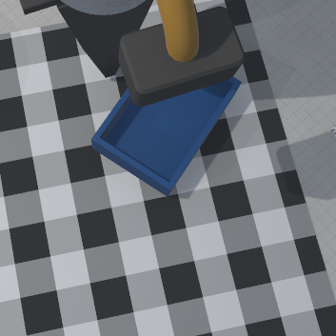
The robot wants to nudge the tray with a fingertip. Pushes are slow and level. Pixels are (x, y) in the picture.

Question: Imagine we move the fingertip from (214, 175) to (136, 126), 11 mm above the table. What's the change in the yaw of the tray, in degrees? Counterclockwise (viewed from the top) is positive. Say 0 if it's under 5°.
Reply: -44
